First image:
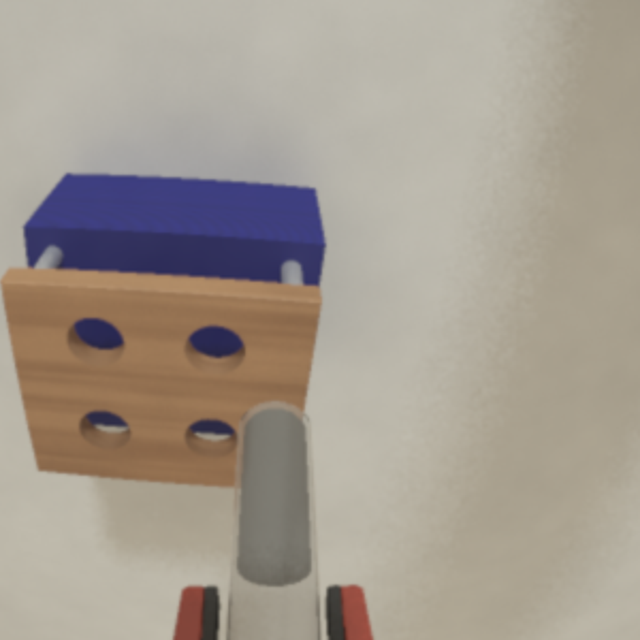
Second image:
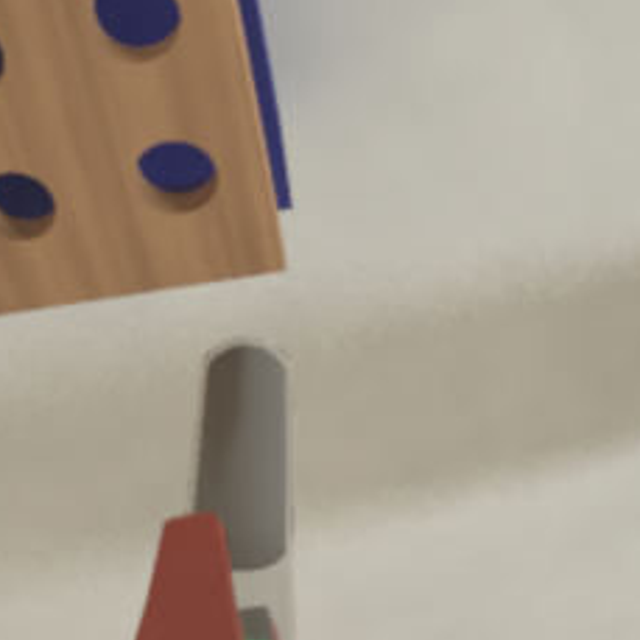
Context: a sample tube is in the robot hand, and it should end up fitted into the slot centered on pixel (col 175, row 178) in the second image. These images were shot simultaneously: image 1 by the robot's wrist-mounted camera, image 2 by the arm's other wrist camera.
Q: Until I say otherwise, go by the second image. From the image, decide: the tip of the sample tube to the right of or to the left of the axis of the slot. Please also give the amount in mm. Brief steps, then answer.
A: Leading end at x=246, y=367, slot at x=175, y=178
Gap along the axis ≈ 33.3 mm
Pushed straight in, it lands at x=241, y=232
Its miss has a component of 68.0 px to the right
Scale that way ≈ 5.94 px/mm
Offset = 68.0 / 5.94 = 11.4 mm
=> 11.4 mm right
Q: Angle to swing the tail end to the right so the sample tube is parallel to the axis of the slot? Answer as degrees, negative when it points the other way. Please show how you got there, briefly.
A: Leading end at x=246, y=367
30 mm back along its center line: x=238, y=547
If it were straight, that would be at x=252, y=546
The difference has a component of 14.4 px to the left
At about 8.72 px/mm, that's 14.4 / 8.72 = 1.7 mm
Its tail end leans asin(1.7 / 30) = 3° that way, so its leading end points to the right
=> 3
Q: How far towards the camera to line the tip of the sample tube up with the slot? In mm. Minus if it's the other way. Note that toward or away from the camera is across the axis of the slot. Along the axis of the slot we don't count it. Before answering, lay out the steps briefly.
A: The second image: leading end at x=246, y=367, slot at x=175, y=178
The first image: leading end at x=275, y=424, slot at x=214, y=350
Let g be the gap along the axis, d the offset away from the second image's camera, and s the offset to the right in the second image
s ≈ 11.4 mm
In the second image it looks 25.3 mm out along the axis: 0.51 g + 0.86 d - 0.07 s = 25.3
In the first image it looks 12.3 mm across the axis (right is positive): 0.99 d + 0.16 s = 12.3
Solving: g = 33.3 mm, d = 10.6 mm
=> 10.6
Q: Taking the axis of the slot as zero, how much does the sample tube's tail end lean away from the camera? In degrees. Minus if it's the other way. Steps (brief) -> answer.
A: Leading end at x=246, y=367
30 mm back along its center line: x=238, y=547
If it were straight, that would be at x=252, y=546
The difference has a component of 0.6 px further from the camera
At about 4.76 px/mm, that's 0.6 / 4.76 = 0.1 mm
Its tail end leans asin(0.1 / 30) = 0° that way
=> 0
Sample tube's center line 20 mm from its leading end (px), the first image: x=274, y=514
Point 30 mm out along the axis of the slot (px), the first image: x=204, y=442
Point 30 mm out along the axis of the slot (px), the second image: x=165, y=291
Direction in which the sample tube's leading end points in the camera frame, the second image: [0.04, -0.60, 0.80]
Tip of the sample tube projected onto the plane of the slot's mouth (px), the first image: x=273, y=322
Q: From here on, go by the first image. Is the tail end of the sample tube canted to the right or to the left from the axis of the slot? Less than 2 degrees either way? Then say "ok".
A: ok
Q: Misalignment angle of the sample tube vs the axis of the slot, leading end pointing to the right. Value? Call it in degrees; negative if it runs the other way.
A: 1
